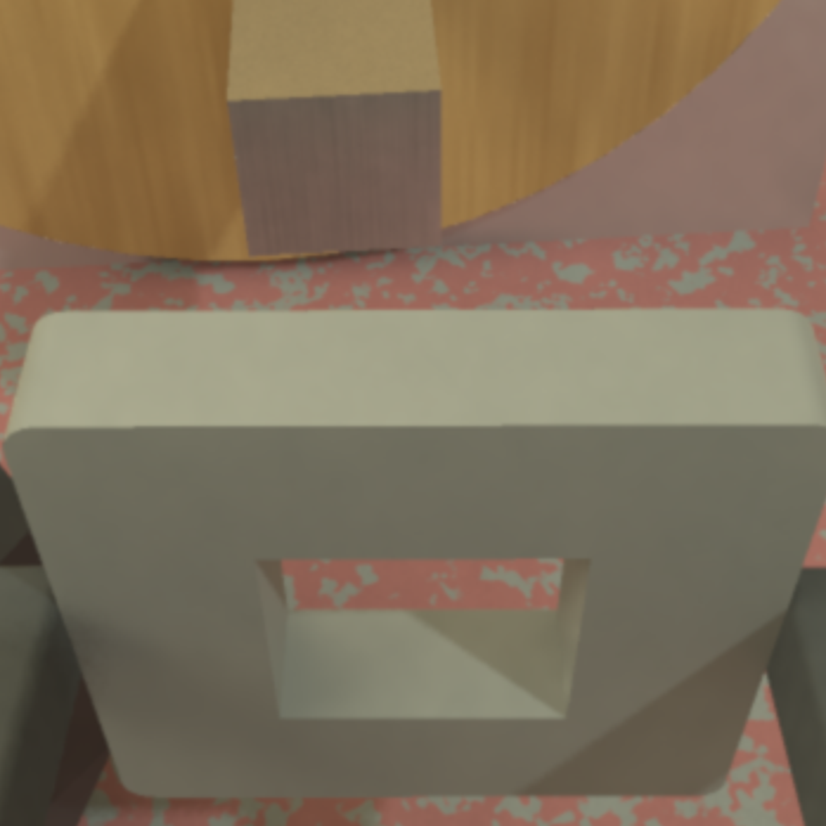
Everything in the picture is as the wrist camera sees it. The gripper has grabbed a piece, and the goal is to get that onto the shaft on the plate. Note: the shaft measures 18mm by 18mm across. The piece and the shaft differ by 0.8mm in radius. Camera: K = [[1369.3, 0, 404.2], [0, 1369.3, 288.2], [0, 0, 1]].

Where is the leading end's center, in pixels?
(422, 532)
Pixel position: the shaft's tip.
(340, 177)
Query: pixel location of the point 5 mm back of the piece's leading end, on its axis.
(422, 596)
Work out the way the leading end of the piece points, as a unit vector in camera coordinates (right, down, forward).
[0.00, -0.72, 0.70]
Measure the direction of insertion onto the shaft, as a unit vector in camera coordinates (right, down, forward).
[-0.05, -0.70, 0.71]
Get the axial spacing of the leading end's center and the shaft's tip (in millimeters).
39.1
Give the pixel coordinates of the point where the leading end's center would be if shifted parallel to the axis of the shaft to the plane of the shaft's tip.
(394, 164)
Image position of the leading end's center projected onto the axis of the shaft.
(352, 546)
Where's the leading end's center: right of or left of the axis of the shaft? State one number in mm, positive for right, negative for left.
4.8
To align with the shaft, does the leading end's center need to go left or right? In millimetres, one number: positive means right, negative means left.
-4.8
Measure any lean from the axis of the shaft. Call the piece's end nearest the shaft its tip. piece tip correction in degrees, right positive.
-3
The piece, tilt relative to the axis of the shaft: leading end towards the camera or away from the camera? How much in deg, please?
1° towards
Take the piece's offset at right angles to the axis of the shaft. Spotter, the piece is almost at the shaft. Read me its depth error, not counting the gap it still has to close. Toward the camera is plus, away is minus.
+1.1 mm
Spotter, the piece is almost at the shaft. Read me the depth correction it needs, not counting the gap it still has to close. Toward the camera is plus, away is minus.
-1.1 mm
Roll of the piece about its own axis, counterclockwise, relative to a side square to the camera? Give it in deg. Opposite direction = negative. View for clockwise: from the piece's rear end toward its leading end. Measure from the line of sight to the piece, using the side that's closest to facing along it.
0
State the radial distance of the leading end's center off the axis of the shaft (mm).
4.9
